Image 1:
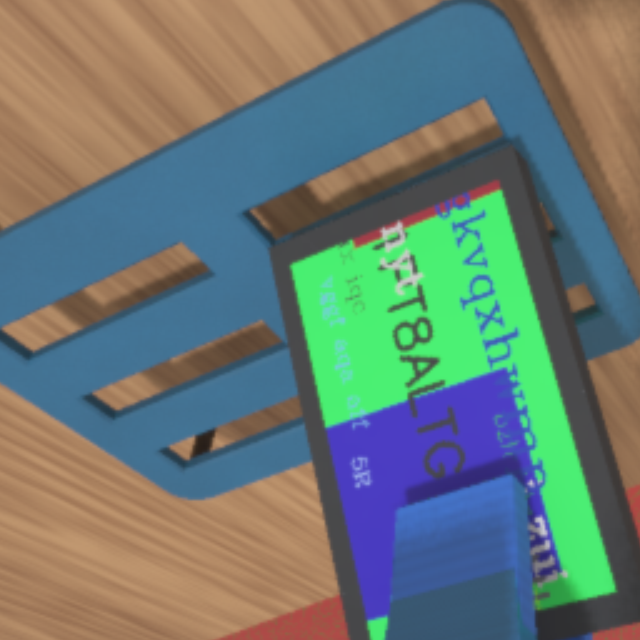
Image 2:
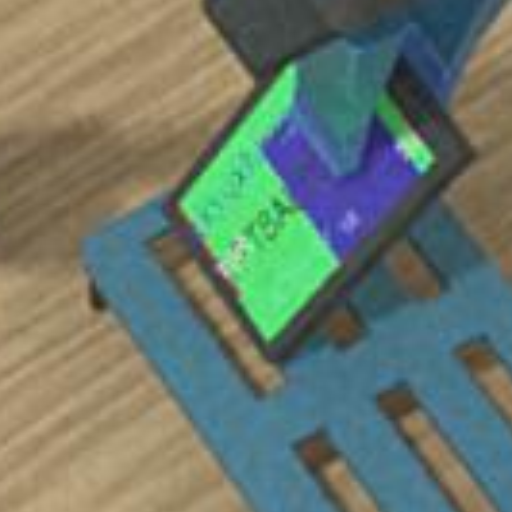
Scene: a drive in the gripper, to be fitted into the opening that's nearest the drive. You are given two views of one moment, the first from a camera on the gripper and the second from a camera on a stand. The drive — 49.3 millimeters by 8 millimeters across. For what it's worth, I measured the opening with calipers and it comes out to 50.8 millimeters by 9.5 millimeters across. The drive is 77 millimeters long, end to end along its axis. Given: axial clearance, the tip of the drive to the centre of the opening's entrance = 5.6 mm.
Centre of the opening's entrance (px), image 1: (371, 180)
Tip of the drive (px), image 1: (394, 205)
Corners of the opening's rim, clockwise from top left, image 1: (241, 215), (484, 100), (508, 144), (273, 251)
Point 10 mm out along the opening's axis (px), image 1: (368, 213)
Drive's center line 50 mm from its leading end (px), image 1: (463, 477)
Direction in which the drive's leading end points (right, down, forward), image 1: [-0.26, -0.94, 0.22]
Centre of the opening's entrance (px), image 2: (217, 309)
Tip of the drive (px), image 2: (222, 283)
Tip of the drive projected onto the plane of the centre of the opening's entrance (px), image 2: (221, 294)
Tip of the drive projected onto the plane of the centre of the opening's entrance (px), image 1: (395, 187)
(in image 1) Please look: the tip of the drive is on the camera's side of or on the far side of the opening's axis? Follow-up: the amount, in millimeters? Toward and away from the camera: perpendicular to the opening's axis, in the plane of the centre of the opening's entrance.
Far side, 0.8 mm
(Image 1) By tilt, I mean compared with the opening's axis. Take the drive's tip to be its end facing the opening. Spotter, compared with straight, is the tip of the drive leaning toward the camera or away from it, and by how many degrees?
Toward the camera, 28°
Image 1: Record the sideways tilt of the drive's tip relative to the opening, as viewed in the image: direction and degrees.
Left, 17°
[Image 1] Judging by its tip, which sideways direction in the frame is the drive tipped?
Left
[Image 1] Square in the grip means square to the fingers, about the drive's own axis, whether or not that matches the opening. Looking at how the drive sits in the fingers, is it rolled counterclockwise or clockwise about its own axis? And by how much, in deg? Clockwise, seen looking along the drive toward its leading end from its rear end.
Clockwise, 1°
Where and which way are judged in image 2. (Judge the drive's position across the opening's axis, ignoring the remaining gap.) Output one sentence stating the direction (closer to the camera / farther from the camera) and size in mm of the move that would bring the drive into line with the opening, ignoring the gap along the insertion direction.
Move it 4.4 mm closer to the camera.
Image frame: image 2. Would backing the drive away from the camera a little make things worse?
Yes
